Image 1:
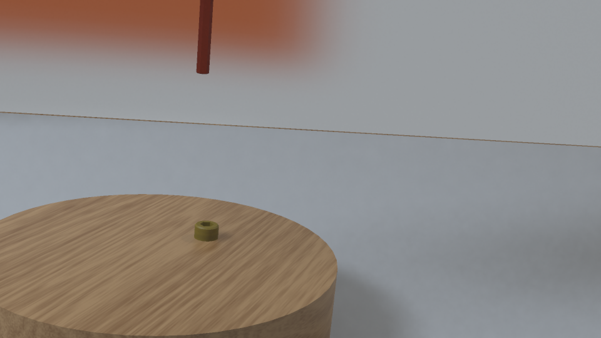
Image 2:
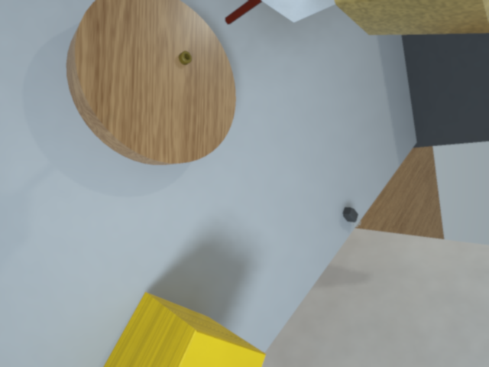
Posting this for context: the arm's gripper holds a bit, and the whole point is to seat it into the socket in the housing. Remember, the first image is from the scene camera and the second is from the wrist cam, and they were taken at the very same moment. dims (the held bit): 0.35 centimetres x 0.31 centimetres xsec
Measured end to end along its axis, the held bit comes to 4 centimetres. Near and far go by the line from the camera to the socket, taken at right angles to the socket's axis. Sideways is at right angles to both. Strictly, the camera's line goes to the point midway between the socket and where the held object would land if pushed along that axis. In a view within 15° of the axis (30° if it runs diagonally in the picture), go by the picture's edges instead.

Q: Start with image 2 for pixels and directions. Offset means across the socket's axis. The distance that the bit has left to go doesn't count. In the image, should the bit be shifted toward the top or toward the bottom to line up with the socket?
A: Toward the bottom
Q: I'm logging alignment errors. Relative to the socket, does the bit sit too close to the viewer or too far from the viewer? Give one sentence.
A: It sits too close to the viewer.
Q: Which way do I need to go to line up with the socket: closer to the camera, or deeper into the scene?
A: Deeper into the scene.
